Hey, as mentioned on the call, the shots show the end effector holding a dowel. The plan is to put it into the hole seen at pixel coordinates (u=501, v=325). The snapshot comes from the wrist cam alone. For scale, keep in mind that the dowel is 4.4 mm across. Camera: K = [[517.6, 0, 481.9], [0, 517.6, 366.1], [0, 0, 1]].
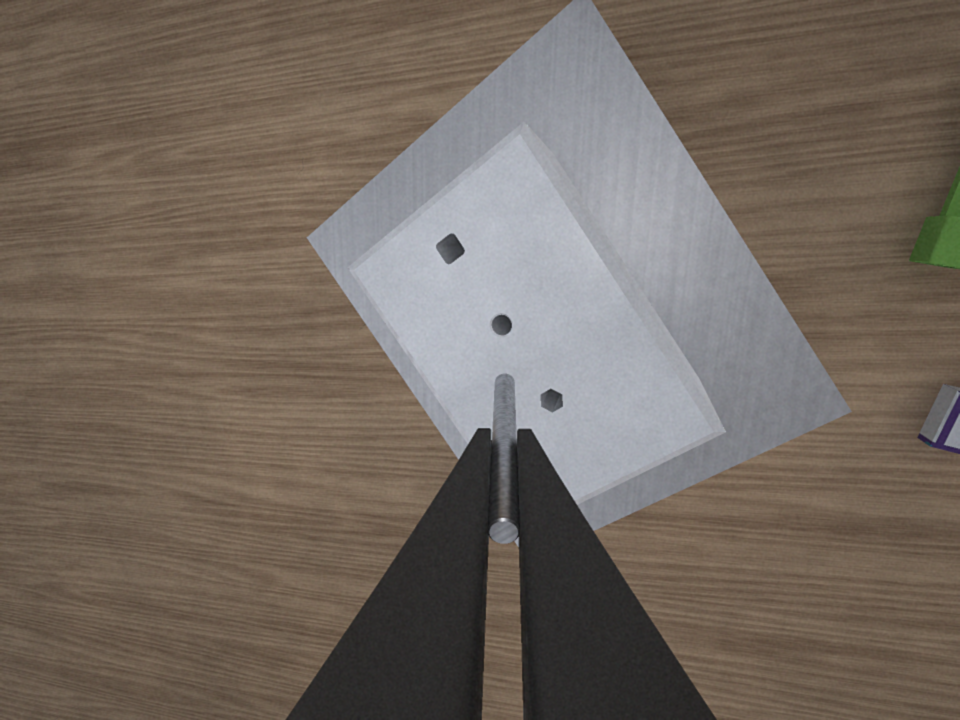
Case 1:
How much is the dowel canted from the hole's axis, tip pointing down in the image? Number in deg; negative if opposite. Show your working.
Tip at x=504, y=382
30 mm back along its center line: x=504, y=459
If it were straight, that would be at x=463, y=430
The difference has a component of 27.6 px down in the image
At about 5.7 px/mm, that's 27.6 / 5.7 = 4.8 mm
Its tail end leans asin(4.8 / 30) = 9° that way, so its tip points up in the image
=> -9

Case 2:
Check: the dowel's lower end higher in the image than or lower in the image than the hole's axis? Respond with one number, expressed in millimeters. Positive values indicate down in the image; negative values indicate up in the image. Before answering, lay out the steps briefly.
Tip at x=504, y=382, hole at x=501, y=325
Gap along the axis ≈ 4.1 mm
Pushed straight in, it lands at x=508, y=377
Its miss has a component of 51.5 px down in the image
Scale that way ≈ 4.39 px/mm
Offset = 51.5 / 4.39 = 11.7 mm
=> 11.7
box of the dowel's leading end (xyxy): [494, 373, 514, 391]
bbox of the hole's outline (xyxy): [491, 315, 511, 335]
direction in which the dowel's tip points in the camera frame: [0.04, -0.40, 0.92]
